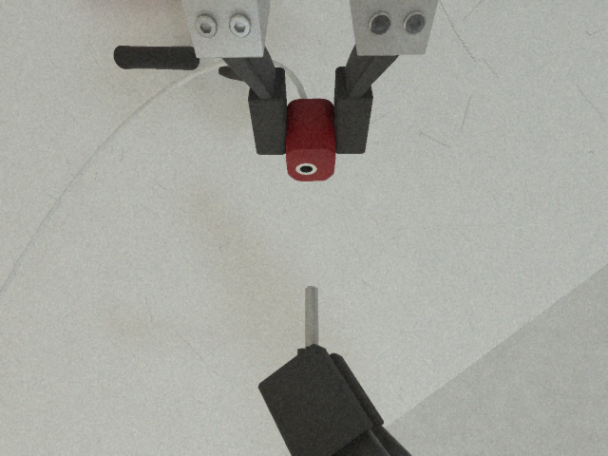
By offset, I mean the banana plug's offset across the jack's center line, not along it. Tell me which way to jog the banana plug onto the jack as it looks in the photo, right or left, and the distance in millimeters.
Left, 1.5 millimeters
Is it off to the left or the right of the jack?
right
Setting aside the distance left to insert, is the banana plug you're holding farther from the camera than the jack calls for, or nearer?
Farther
